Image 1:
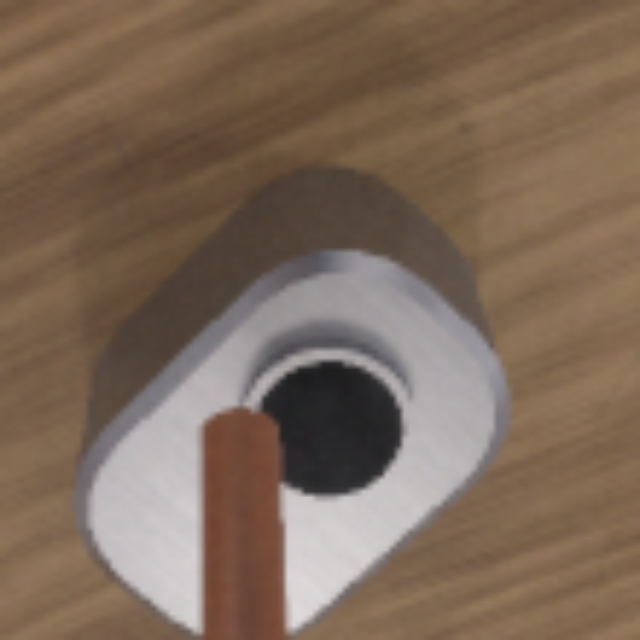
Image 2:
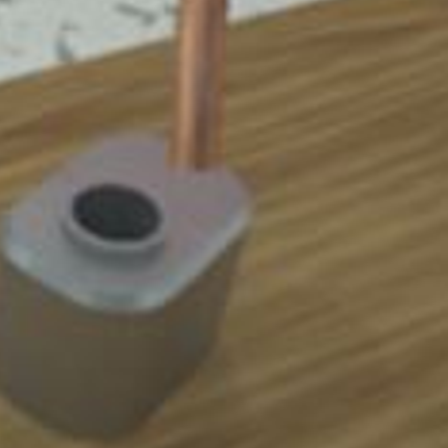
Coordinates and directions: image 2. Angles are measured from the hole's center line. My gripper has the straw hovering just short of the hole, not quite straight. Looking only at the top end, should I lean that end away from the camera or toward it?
Toward the camera.
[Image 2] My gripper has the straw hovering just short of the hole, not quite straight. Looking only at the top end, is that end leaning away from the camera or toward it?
Away from the camera.
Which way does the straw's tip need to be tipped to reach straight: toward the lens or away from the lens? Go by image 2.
Away from the lens, by 22.9°.
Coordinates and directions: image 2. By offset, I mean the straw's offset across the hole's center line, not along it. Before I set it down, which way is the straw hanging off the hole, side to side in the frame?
Right
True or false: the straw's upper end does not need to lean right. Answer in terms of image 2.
false
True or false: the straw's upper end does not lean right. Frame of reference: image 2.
true
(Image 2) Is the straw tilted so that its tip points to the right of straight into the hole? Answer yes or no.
yes
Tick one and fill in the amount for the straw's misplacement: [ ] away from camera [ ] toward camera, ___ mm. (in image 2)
Toward camera, 2.5 mm
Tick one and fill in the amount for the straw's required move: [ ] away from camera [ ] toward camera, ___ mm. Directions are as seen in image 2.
Away from camera, 2.5 mm
